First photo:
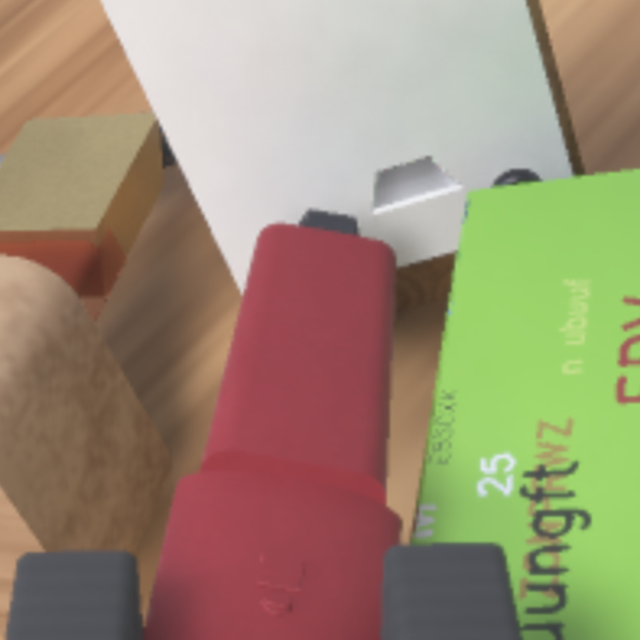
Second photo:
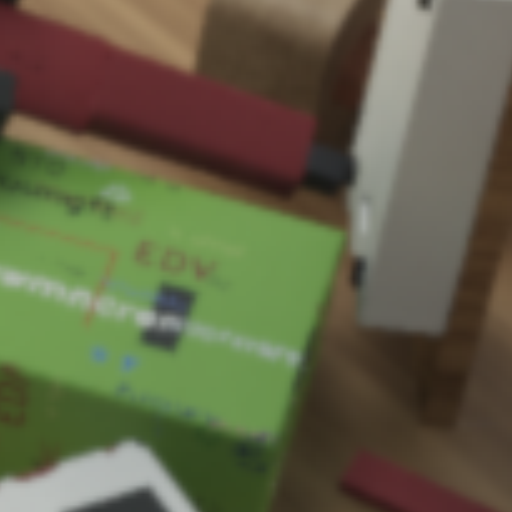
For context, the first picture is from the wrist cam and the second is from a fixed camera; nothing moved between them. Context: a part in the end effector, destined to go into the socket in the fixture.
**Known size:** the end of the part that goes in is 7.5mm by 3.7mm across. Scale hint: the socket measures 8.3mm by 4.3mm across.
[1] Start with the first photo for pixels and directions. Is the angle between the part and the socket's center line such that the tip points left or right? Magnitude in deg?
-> 7° right
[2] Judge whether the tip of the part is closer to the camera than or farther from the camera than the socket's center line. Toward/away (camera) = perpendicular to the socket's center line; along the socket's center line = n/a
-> farther
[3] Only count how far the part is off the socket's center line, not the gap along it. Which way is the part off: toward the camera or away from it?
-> Away from the camera, 2 mm.
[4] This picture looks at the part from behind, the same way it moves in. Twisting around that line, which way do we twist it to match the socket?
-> Counterclockwise.
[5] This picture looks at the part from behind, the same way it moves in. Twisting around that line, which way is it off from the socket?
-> Clockwise.
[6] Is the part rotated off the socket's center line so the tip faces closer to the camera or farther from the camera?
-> farther
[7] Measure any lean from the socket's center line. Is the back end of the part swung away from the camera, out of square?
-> No
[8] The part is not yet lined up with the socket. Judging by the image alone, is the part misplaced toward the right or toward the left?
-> Toward the left
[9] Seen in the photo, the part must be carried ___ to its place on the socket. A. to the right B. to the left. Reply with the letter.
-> A
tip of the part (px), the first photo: x=329, y=228
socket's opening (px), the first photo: x=410, y=182
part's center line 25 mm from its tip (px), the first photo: x=307, y=380
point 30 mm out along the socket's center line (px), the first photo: x=448, y=405
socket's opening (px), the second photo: x=364, y=210
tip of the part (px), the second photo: x=343, y=173
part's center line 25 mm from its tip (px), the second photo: x=192, y=121
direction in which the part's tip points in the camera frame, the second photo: [0.94, 0.33, 0.07]
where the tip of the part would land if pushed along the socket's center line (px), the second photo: x=362, y=175
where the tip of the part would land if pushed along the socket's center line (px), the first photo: x=326, y=208
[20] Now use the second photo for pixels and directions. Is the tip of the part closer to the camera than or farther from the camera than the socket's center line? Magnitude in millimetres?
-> 7 mm farther
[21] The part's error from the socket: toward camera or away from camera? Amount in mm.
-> Away from camera, 7 mm.
